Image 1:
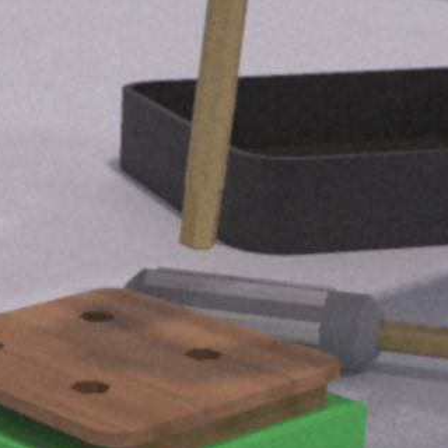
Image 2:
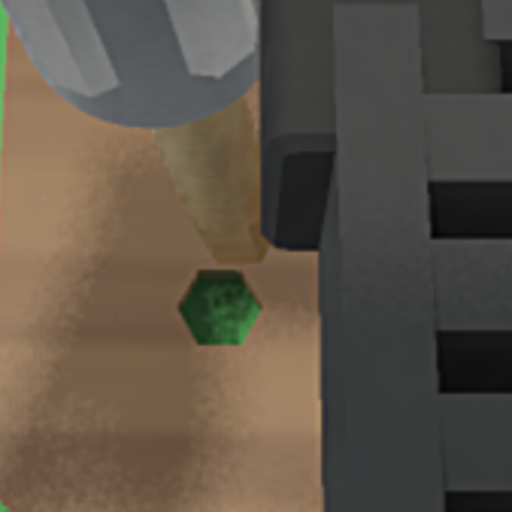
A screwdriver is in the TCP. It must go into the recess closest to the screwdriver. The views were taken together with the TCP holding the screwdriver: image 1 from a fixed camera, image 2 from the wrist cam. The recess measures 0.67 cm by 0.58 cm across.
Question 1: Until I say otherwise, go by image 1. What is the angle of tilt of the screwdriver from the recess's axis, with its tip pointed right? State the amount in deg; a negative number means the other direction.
-4

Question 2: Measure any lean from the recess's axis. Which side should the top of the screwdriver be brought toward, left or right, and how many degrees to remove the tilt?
Left, 4°

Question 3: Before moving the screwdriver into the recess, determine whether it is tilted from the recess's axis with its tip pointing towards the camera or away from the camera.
Away

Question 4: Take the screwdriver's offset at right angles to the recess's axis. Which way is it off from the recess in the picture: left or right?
Left

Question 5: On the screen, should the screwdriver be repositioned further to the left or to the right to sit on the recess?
It should be repositioned further to the right.
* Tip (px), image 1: (196, 244)
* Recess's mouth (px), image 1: (203, 354)
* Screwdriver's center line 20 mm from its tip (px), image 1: (211, 124)
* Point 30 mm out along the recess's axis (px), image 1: (212, 175)
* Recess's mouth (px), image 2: (219, 307)
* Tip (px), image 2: (239, 228)
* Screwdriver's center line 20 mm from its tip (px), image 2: (209, 146)
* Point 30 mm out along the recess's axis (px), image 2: (221, 205)
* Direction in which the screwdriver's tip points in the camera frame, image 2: [0.10, 0.45, 0.89]
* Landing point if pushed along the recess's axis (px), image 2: (236, 289)
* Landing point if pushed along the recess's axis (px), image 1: (191, 353)
